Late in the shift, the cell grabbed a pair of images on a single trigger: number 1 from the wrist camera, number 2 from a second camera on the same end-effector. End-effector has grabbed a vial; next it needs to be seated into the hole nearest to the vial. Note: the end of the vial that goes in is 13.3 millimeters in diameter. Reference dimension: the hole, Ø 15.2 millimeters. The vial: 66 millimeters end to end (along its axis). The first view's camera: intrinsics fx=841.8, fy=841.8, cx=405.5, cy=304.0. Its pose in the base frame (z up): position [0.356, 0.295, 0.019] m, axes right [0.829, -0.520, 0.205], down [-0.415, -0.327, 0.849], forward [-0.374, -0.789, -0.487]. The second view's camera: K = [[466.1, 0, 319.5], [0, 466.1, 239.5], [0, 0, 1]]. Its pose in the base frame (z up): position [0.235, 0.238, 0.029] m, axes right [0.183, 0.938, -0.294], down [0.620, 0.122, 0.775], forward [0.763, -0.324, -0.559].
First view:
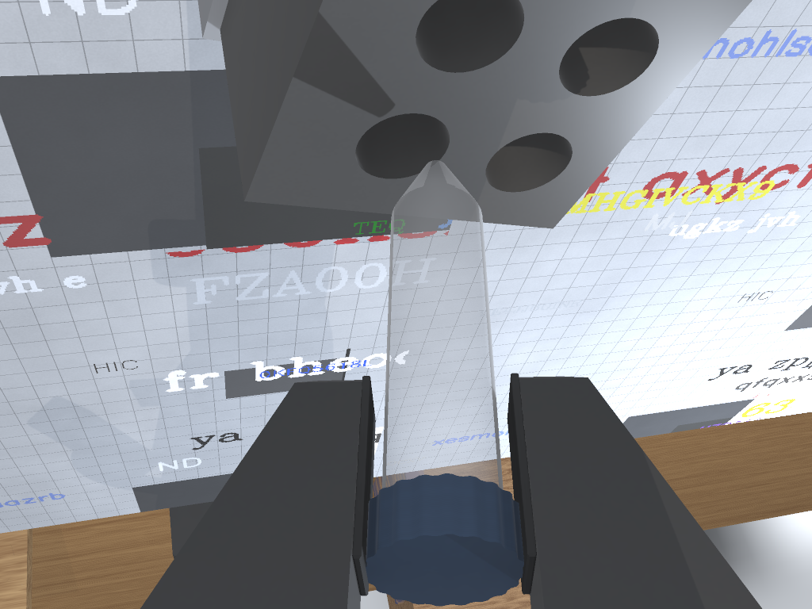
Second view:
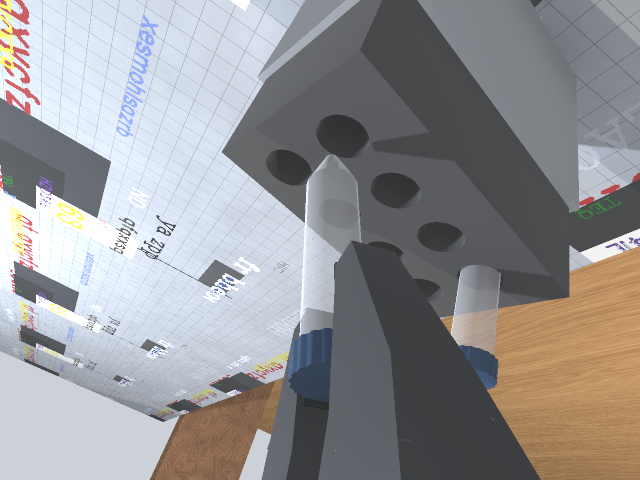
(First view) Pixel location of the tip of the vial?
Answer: (435, 168)
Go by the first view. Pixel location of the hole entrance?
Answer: (402, 147)
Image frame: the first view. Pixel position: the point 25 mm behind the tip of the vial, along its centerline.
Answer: (438, 284)
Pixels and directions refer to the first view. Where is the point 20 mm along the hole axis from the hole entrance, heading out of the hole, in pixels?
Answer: (430, 251)
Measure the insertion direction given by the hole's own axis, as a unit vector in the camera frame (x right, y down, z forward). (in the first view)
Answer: [-0.21, -0.85, 0.49]
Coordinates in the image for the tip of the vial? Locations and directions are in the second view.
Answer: (331, 159)
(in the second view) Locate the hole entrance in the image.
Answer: (342, 137)
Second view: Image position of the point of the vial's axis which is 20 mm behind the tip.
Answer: (332, 209)
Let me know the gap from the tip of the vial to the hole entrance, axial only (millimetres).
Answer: 5.2 mm
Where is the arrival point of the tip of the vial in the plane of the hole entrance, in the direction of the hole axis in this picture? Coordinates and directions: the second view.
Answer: (336, 146)
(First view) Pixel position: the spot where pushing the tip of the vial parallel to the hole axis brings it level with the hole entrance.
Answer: (428, 143)
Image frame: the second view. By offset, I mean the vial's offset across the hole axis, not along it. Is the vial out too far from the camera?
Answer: Yes
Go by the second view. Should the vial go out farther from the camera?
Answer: No
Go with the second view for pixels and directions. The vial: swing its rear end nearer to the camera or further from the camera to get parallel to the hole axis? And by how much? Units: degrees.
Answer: further, 11 degrees
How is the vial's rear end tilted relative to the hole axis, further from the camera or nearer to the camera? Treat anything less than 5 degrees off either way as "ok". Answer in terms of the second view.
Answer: nearer
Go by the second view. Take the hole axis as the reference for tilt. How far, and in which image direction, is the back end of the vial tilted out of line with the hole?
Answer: 14° to the right
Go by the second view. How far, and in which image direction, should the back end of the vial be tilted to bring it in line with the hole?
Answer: 14° to the left
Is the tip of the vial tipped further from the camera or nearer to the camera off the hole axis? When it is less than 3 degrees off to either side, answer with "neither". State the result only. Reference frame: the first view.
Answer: further
